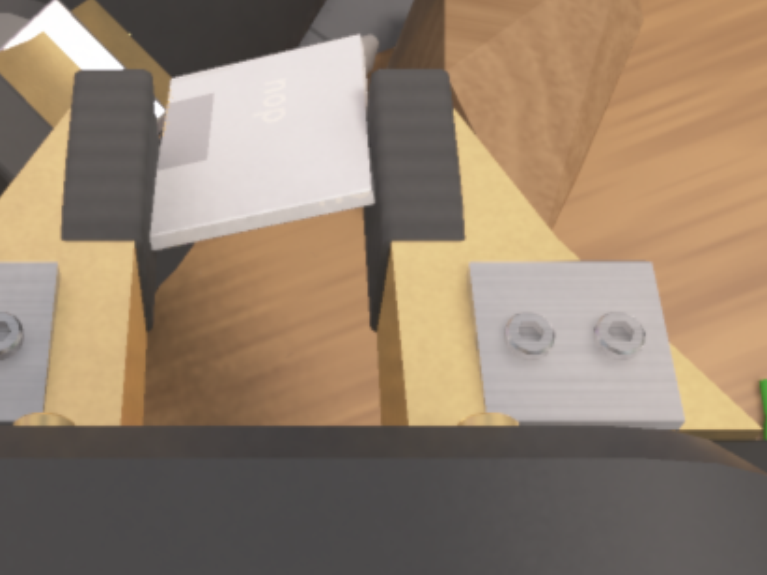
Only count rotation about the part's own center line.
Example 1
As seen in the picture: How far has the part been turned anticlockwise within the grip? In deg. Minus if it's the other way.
16
